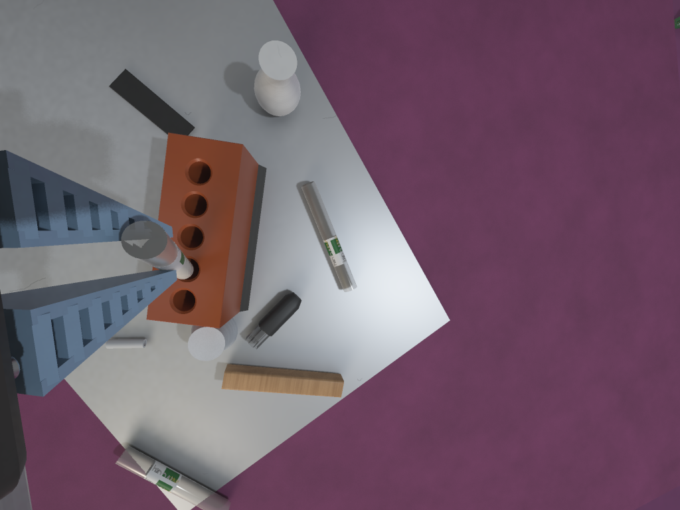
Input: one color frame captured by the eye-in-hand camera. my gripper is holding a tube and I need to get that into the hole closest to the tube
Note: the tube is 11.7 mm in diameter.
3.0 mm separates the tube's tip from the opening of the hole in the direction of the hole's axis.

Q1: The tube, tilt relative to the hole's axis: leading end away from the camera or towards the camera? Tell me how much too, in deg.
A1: Away, 21 degrees
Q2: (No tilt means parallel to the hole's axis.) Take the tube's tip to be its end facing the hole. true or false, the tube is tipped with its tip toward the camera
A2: false
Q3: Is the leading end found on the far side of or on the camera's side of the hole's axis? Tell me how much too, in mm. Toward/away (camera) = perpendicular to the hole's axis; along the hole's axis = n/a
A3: Far side, 1.0 mm
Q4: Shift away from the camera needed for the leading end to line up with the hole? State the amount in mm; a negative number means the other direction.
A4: -1.0
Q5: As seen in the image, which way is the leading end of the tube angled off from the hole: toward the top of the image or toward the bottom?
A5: bottom
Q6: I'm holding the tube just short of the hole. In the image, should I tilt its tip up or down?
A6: Up
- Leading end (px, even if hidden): (182, 269)
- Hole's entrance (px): (186, 269)
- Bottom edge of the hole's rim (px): (189, 279)
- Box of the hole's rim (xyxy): [175, 258, 198, 280]
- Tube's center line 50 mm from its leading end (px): (169, 258)
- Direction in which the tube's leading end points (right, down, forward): [-0.37, 0.14, 0.92]
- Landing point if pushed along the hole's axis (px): (185, 269)
